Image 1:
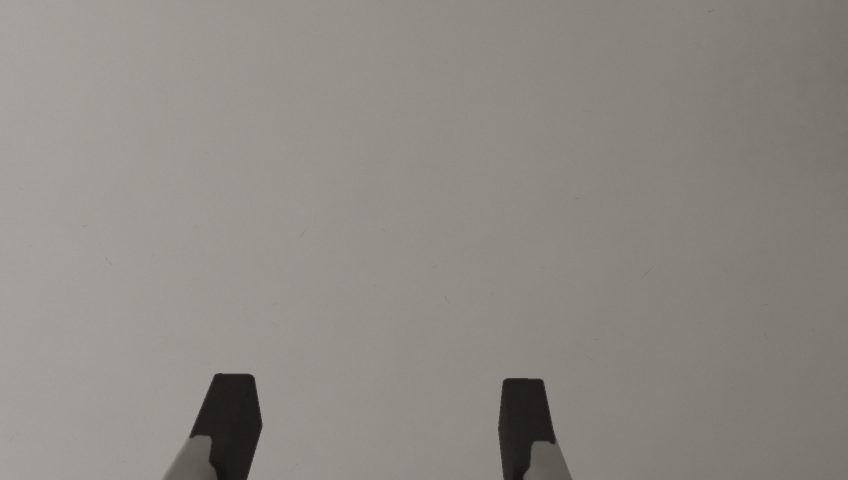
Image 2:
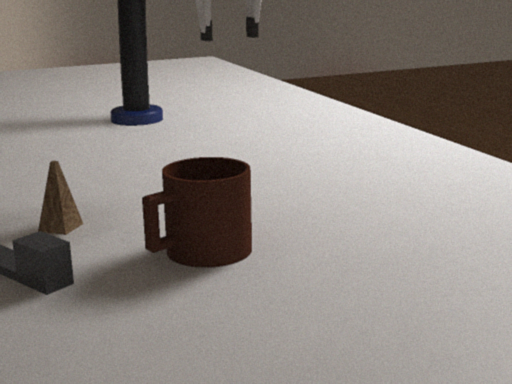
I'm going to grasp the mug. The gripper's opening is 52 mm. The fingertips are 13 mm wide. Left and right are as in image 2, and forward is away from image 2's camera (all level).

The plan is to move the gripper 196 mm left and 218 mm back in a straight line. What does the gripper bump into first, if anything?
Nothing
